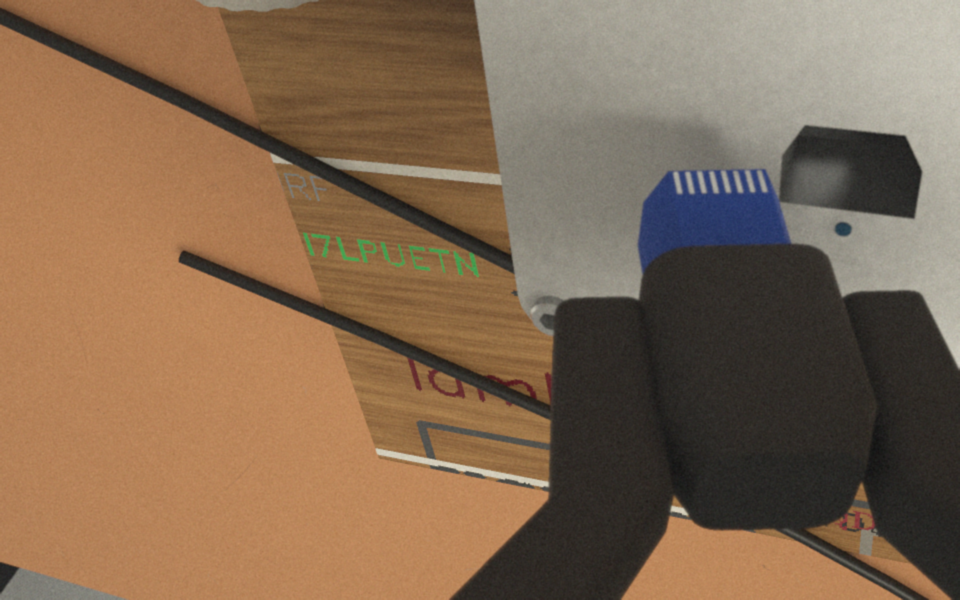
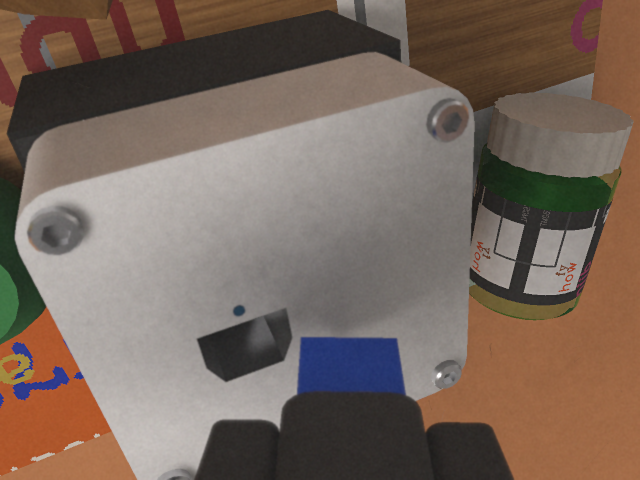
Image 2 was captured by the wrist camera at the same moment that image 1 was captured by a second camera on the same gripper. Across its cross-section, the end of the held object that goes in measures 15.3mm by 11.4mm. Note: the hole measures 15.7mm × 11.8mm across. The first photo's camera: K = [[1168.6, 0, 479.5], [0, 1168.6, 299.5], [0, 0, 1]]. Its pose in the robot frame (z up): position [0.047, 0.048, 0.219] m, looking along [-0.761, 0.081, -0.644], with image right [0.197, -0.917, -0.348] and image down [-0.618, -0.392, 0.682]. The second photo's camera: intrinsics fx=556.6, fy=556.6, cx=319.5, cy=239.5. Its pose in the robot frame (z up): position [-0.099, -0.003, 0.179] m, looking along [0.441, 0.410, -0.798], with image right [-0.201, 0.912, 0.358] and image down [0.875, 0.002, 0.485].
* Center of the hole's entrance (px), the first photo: (849, 171)
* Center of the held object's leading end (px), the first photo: (709, 206)
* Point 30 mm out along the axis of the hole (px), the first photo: (806, 355)
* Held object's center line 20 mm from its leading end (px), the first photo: (740, 340)
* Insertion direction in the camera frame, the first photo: [0.35, -0.68, 0.64]
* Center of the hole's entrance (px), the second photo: (249, 347)
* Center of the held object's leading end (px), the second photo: (347, 363)
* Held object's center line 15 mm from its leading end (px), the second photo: (350, 436)
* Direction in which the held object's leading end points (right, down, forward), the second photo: [0.02, -0.50, 0.86]
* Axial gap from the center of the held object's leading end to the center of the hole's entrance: 10.5 mm
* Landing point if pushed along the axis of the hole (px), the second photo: (324, 324)
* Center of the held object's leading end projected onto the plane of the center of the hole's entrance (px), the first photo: (728, 151)
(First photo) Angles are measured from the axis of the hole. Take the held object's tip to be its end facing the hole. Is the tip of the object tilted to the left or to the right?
The tip is tilted to the left.
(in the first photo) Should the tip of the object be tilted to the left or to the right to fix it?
The tip should be tilted to the right.
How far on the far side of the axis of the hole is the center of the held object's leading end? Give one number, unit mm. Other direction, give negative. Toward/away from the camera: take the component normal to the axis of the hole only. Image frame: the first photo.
1.5
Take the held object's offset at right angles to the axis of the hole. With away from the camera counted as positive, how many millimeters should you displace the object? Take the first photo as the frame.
-1.5 mm
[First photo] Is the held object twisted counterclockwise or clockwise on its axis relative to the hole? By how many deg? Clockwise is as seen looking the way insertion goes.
8 deg clockwise
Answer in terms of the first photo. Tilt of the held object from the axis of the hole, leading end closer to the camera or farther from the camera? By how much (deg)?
0 deg
